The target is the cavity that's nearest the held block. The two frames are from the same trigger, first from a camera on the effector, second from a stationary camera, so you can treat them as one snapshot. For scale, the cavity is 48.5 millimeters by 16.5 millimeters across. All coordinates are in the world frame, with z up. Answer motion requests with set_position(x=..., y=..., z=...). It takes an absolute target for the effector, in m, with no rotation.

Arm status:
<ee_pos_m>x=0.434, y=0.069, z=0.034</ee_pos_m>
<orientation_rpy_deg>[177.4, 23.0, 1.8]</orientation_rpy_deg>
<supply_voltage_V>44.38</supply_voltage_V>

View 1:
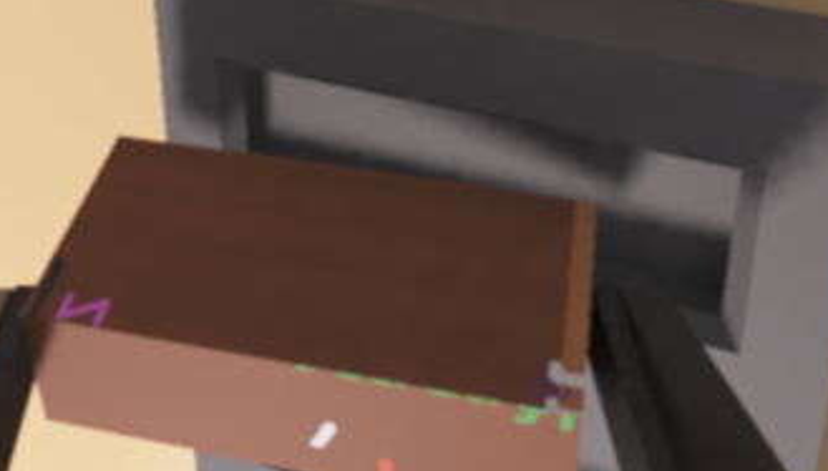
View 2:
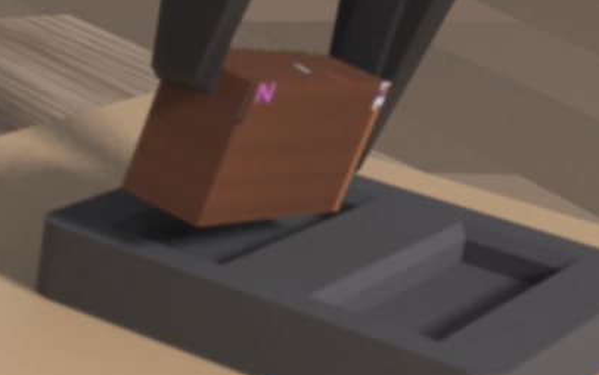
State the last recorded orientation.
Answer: [177.4, 23.0, 1.8]
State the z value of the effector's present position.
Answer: 0.034 m
